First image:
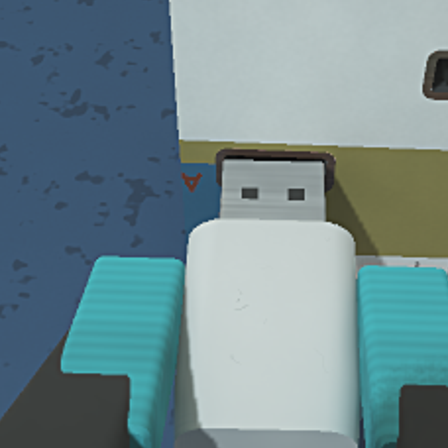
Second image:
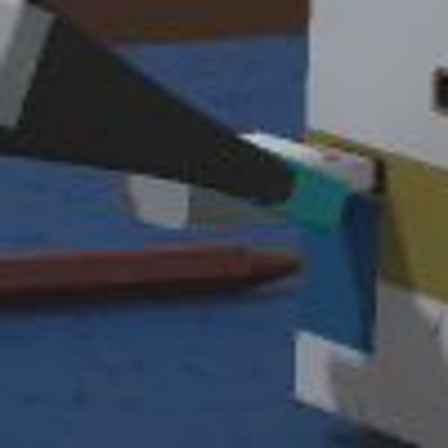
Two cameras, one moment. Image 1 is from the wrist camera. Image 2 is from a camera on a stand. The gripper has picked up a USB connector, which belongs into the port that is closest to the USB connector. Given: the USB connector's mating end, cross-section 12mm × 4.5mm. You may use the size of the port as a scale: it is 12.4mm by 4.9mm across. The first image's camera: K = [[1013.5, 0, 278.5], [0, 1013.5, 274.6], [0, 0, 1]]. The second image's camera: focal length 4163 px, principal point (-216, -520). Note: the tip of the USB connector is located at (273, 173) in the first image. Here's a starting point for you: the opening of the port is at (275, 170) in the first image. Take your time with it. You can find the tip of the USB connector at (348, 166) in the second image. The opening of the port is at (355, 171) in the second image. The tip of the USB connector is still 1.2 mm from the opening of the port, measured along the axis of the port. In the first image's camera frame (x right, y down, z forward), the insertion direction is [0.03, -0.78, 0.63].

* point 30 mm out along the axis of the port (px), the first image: (266, 377)
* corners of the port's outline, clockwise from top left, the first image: (224, 154), (327, 158), (324, 186), (224, 183)
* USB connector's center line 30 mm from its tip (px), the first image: (267, 380)
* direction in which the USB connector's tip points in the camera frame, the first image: [0.02, -0.77, 0.64]
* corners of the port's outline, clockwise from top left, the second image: (328, 147), (383, 164), (382, 196), (327, 178)
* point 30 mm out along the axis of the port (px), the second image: (200, 192)
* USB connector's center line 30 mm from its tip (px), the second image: (195, 184)
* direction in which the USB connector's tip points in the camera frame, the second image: [0.82, 0.01, 0.57]
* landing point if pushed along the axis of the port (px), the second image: (354, 165)
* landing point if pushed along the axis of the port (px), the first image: (273, 165)
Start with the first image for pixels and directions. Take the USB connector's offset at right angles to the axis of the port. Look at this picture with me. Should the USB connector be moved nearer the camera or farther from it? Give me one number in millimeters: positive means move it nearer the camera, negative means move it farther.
-0.8 mm
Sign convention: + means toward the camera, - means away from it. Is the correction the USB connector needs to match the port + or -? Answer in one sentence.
The correction is -.
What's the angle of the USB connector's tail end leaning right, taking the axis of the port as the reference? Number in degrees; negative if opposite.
1
